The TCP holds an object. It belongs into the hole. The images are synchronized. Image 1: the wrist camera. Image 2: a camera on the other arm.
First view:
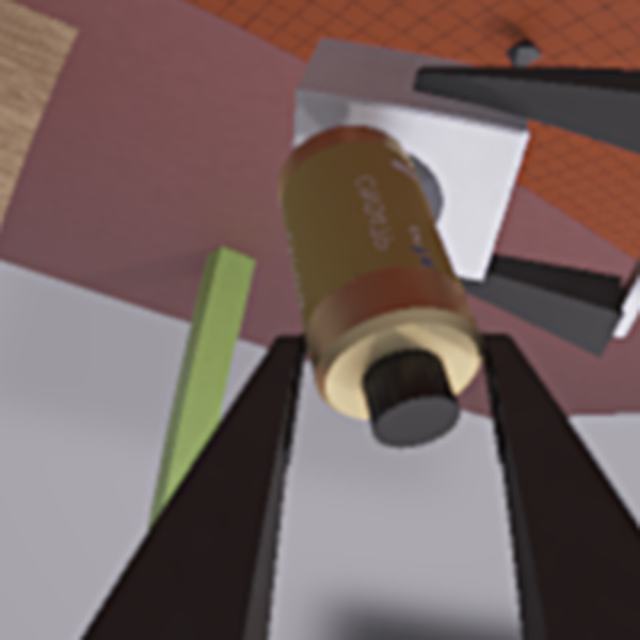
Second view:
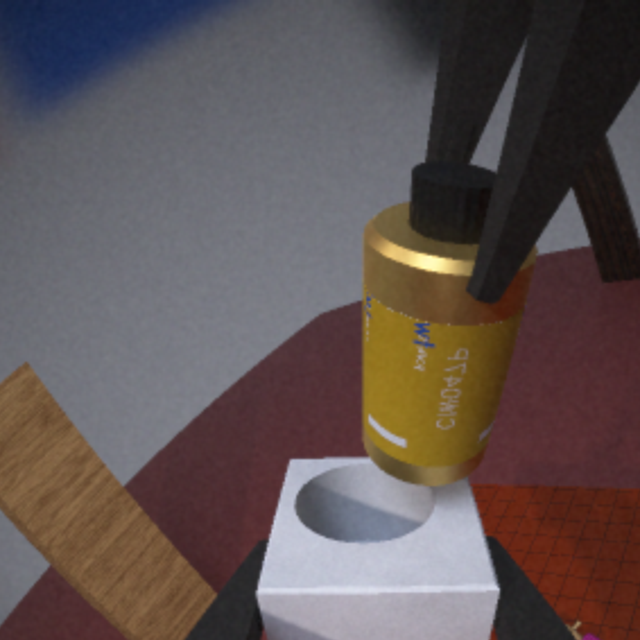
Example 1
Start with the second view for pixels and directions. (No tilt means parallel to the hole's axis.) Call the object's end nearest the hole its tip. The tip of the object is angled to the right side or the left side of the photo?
It is angled to the left side.

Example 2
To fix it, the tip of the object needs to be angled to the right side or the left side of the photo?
It needs to be angled to the right side.

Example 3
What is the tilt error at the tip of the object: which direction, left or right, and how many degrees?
Left, 2°

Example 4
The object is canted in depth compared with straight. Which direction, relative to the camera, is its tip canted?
Away from the camera

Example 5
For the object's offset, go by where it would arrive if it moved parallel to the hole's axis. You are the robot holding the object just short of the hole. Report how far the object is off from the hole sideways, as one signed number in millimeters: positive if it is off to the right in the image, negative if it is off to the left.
+17.3 mm

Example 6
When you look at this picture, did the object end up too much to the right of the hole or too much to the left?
right

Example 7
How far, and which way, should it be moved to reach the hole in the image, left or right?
17.3 mm left

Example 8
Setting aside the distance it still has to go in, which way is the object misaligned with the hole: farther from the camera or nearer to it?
Farther
